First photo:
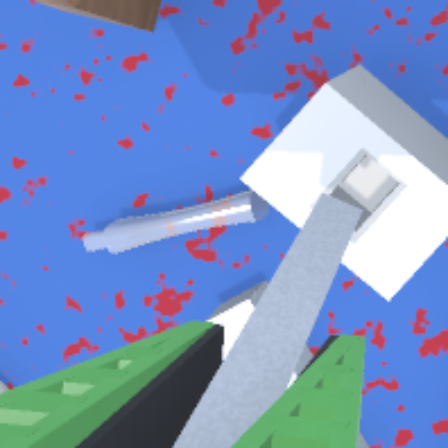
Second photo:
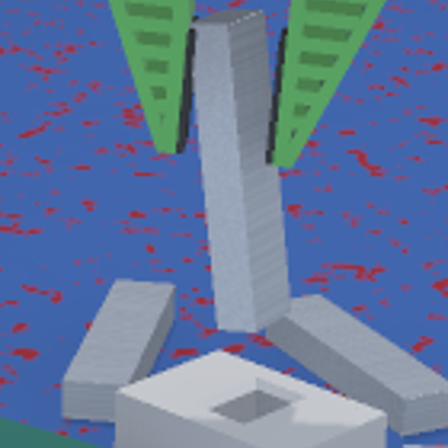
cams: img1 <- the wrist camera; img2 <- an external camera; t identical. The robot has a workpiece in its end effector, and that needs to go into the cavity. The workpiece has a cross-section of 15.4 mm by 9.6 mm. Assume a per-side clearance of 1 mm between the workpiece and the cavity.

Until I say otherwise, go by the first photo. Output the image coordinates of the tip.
[326, 229]
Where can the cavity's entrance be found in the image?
[358, 196]
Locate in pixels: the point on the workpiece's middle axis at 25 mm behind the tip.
[287, 305]
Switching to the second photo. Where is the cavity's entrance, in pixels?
[250, 400]
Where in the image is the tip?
[254, 320]
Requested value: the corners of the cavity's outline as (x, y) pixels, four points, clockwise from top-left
[203, 403], [257, 381], [296, 396], [243, 419]
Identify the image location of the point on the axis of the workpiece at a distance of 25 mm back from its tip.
[244, 210]
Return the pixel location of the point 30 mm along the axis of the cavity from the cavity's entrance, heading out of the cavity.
[255, 273]
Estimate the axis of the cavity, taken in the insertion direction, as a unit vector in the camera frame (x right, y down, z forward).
[-0.07, 0.94, 0.33]
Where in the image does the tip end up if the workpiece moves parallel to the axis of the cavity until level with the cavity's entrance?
[251, 401]
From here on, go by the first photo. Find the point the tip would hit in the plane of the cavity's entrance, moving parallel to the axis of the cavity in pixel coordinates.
[357, 194]
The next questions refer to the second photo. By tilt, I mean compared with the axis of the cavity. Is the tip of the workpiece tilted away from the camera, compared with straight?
No
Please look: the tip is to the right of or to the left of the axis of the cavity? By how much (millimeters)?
0.2 mm right
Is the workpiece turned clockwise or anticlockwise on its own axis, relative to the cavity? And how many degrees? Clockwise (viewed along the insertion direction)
12 deg anticlockwise
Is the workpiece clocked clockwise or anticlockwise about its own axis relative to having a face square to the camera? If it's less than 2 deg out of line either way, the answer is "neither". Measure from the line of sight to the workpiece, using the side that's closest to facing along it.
Clockwise
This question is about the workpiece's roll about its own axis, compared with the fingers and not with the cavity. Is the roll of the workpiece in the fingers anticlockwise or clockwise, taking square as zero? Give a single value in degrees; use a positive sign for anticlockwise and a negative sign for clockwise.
-27
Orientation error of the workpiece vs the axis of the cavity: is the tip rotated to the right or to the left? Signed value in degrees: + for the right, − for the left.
7
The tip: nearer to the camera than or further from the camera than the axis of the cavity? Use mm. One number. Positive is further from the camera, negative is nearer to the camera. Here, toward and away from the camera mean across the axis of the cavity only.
-0.5
